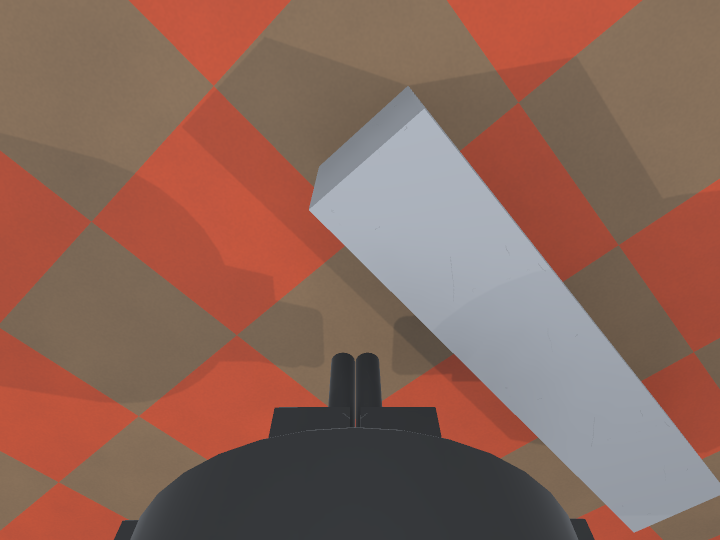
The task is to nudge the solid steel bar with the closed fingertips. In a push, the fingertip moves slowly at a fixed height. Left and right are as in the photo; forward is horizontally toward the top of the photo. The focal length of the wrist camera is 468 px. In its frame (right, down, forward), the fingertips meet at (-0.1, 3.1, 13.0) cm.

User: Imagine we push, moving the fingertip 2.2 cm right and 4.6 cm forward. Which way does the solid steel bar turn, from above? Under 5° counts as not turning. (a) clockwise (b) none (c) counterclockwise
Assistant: a
